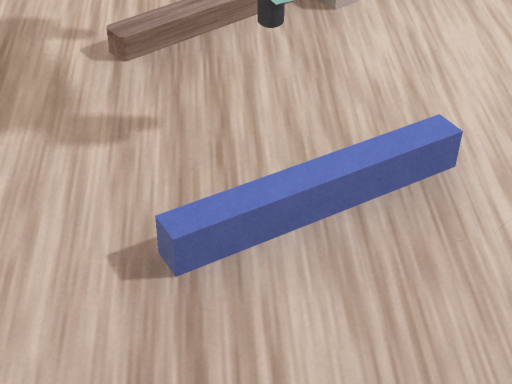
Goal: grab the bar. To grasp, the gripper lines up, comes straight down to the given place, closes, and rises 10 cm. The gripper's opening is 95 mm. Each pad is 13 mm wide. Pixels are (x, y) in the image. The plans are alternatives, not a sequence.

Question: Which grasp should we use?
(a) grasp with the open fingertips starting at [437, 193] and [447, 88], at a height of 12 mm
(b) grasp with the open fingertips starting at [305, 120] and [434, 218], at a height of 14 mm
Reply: (b)

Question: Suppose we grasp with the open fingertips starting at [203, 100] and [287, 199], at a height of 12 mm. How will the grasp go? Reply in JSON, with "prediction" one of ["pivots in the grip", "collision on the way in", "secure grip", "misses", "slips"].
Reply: {"prediction": "collision on the way in"}

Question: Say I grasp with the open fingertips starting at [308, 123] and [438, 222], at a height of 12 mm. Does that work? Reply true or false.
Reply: true

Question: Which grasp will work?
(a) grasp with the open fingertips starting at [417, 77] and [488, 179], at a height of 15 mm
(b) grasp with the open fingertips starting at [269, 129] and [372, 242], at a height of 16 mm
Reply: (b)

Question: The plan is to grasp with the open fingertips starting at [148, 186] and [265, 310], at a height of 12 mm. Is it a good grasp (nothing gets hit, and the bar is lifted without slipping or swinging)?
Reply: Yes
